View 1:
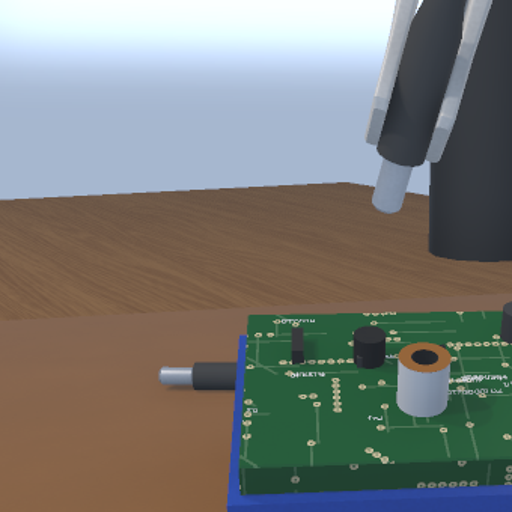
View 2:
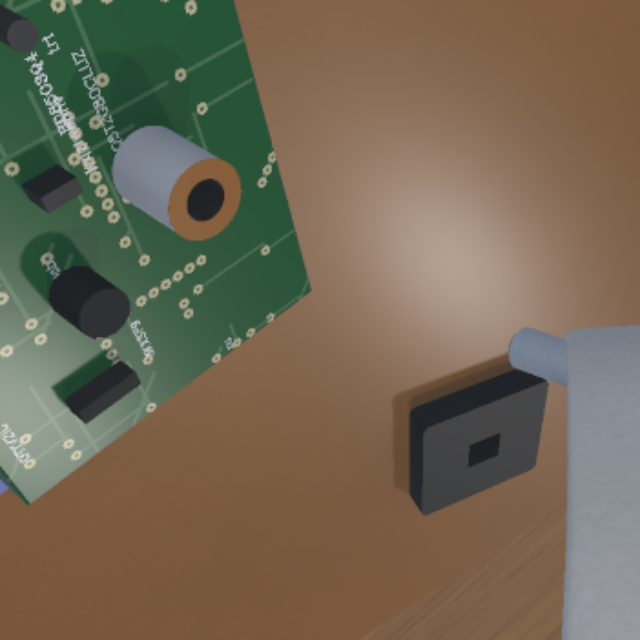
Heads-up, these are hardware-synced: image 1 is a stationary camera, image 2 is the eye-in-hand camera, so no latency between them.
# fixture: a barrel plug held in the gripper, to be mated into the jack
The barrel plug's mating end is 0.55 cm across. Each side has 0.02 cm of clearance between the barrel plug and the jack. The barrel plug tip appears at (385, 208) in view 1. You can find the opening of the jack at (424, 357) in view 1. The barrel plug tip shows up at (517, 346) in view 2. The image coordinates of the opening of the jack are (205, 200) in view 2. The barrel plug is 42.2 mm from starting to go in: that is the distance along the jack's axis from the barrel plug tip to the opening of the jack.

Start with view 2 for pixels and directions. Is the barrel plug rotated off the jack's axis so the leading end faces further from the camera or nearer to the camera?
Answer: Further
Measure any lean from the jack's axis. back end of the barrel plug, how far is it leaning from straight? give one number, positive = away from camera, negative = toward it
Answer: -9°
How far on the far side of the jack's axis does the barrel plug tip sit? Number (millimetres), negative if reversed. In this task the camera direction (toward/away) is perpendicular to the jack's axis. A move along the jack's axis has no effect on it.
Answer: 16.3
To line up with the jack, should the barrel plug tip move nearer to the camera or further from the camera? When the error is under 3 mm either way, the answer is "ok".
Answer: Nearer
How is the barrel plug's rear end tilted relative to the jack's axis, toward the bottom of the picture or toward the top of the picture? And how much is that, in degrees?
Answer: Up, 9°
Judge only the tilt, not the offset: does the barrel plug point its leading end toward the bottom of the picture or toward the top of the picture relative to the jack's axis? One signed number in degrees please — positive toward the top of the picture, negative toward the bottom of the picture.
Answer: -9
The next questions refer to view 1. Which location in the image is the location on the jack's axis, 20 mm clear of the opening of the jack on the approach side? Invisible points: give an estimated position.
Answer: (429, 277)
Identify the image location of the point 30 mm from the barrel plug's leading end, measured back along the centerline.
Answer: (430, 53)
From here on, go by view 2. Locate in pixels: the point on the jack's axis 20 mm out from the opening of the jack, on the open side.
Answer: (309, 264)
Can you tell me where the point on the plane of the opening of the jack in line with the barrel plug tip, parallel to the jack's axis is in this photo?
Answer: (295, 215)
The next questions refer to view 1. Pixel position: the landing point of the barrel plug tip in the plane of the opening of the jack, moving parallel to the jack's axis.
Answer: (378, 394)
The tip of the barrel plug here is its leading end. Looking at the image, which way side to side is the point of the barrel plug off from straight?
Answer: Left
